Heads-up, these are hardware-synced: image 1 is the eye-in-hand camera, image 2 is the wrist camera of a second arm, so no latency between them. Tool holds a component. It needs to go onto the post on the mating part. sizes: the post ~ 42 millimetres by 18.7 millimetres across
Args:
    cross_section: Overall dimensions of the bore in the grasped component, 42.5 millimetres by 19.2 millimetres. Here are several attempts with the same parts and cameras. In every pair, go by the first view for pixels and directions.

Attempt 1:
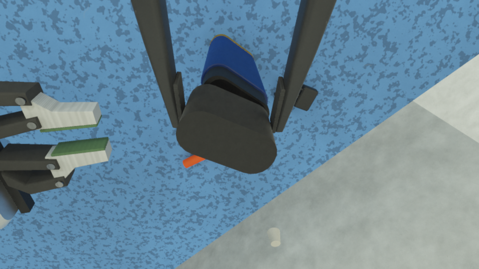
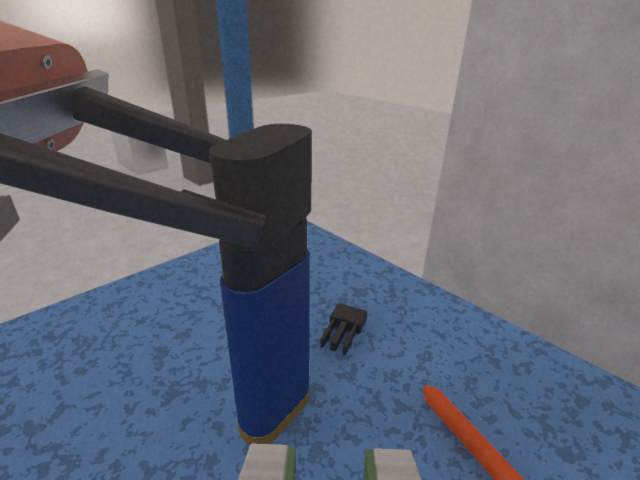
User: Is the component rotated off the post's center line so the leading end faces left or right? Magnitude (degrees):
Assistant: right, 1 degree

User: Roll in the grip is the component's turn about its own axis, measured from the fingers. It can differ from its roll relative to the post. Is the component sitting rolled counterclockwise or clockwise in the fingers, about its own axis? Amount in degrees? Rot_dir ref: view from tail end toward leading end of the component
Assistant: clockwise, 22 degrees

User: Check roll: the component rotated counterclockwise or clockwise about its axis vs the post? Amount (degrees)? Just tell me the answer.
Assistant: counterclockwise, 10 degrees

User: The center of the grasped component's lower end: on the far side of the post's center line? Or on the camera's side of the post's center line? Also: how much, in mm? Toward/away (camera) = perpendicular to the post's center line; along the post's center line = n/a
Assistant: far side, 2.3 mm
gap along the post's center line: 5.3 mm

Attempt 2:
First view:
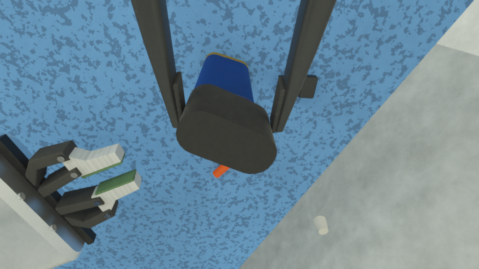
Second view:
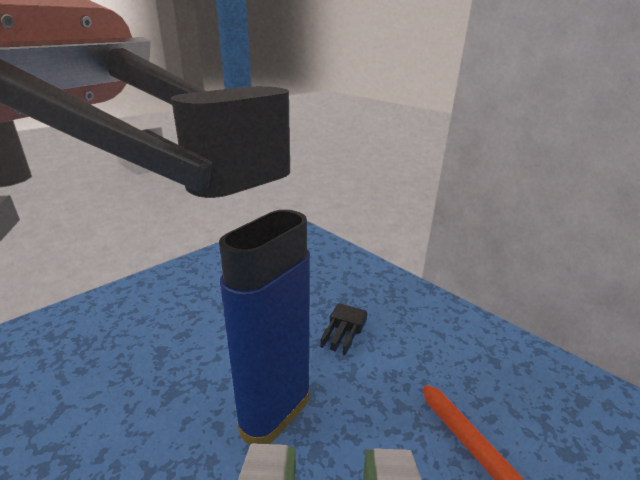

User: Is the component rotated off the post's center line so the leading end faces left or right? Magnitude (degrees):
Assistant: 0 degrees

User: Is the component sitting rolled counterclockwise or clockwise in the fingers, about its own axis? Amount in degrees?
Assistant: clockwise, 23 degrees

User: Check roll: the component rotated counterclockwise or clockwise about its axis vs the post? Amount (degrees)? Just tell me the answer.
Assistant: clockwise, 7 degrees

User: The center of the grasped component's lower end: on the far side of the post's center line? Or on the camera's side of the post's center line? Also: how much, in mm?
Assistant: camera's side, 12.6 mm
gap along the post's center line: 18.0 mm
